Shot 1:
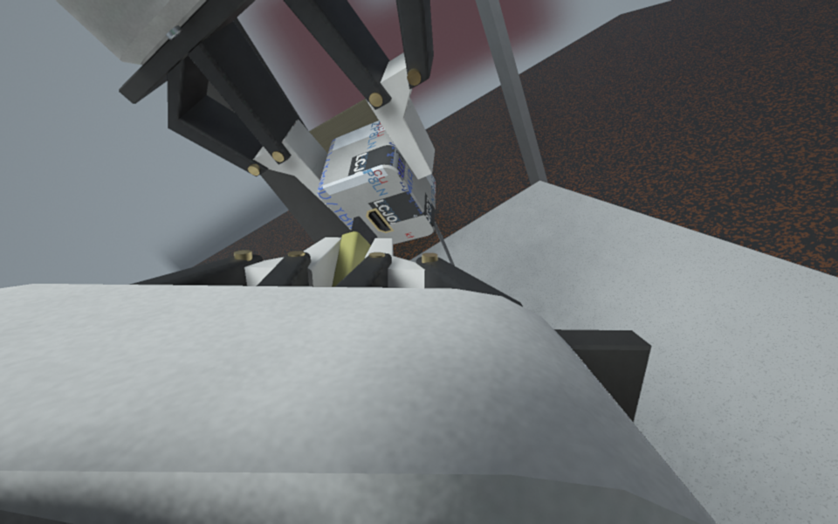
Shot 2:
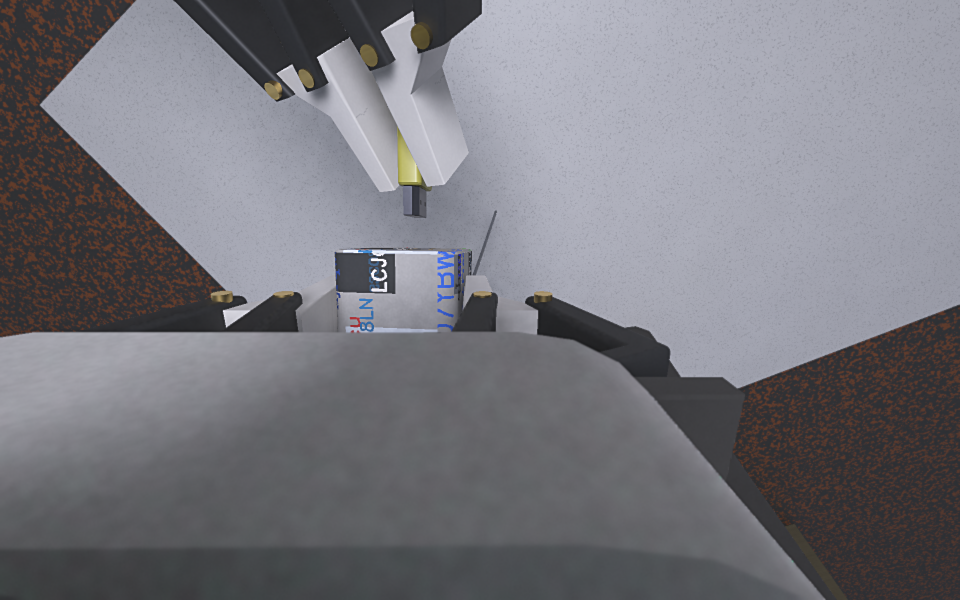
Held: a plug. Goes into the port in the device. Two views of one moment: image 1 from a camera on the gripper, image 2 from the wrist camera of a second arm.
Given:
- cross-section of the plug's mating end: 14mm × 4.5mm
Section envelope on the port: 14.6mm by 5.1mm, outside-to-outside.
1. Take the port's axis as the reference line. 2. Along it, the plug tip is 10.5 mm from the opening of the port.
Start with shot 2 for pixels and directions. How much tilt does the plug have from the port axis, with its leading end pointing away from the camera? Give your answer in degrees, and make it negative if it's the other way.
0
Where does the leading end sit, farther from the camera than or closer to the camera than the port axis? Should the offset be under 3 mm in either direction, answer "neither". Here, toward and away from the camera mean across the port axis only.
closer
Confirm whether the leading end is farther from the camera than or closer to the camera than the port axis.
closer
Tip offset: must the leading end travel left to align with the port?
no
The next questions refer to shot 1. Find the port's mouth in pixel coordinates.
[378, 221]
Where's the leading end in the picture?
[364, 227]
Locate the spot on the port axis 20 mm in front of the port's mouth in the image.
[373, 258]
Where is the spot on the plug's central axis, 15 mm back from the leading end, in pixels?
[359, 257]
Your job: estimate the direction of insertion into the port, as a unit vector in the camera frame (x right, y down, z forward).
[0.04, -0.83, 0.55]
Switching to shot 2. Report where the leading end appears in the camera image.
[416, 216]
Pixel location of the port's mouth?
[423, 249]
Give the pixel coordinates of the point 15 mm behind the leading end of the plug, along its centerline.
[415, 168]
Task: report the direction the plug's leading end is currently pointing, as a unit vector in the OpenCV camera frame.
[-0.02, 0.99, 0.15]
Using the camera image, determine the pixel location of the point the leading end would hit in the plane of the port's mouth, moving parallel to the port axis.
[416, 249]
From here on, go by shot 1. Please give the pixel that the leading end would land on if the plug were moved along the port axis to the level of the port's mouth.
[367, 208]
